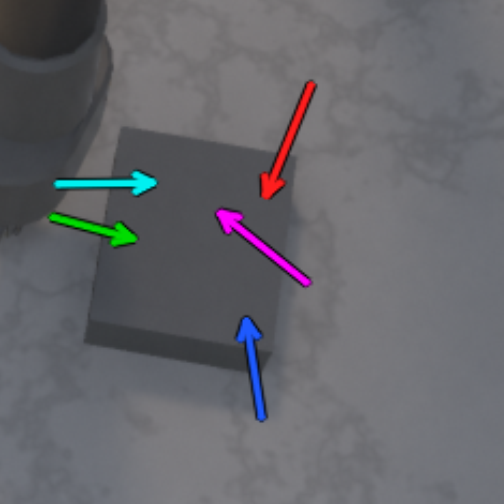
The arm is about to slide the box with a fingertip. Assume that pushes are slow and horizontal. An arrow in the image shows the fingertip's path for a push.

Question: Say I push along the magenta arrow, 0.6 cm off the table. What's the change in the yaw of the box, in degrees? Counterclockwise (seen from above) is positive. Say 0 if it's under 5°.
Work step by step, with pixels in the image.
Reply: The push goes from (307, 282) to (220, 213).
In the image, it goes mostly left.
The center of mass is at (190, 249). Projected to the push's height, it's at (187, 257).
The push's line passes above the center of mass.
Pushing left, above the center of mass, turns it counterclockwise.
Answer: 18
